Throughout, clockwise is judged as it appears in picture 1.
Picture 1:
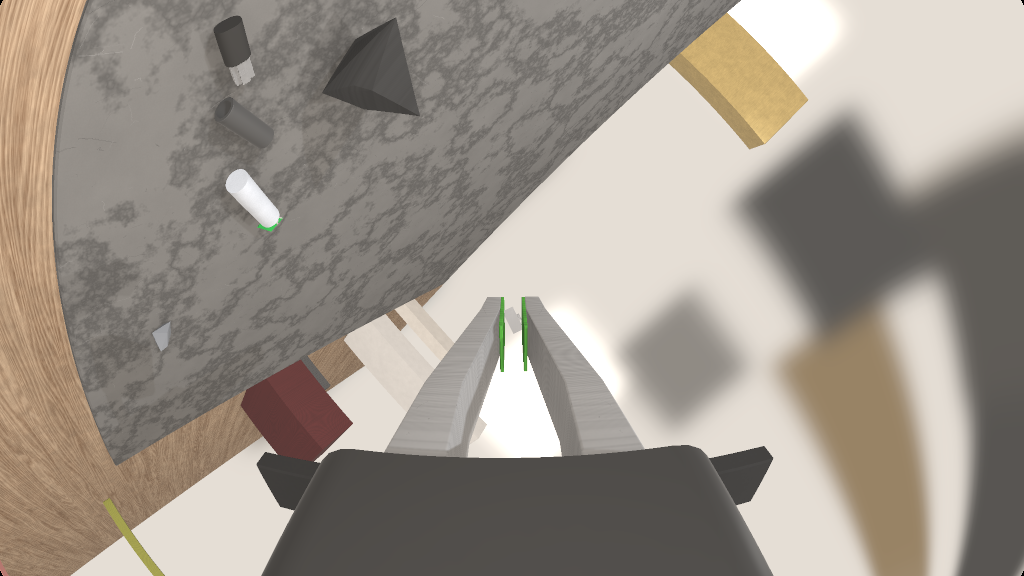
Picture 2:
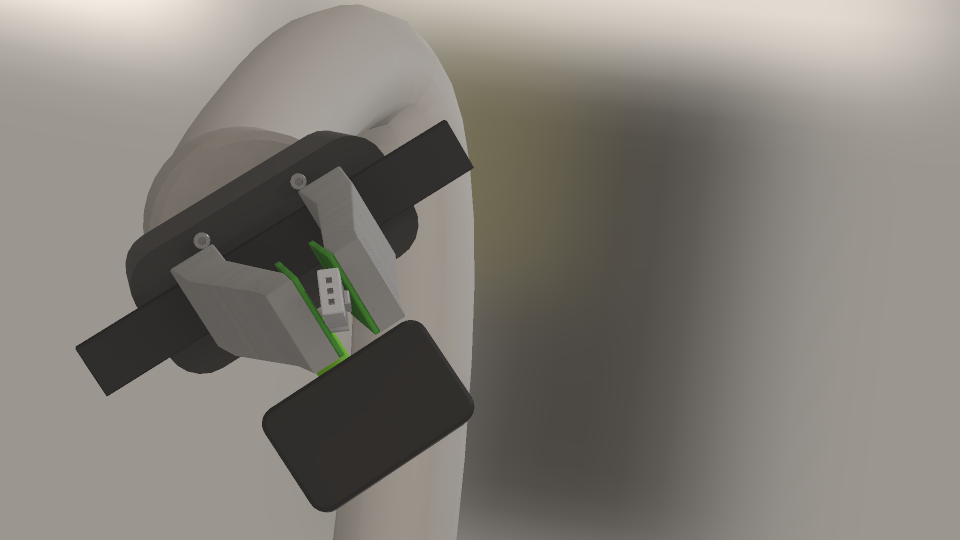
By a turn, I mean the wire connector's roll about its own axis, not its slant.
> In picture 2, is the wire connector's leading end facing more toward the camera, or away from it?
Toward
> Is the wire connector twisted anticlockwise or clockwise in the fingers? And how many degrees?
25° anticlockwise
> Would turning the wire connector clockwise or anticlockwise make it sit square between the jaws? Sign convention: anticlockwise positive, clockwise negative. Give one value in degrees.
-25
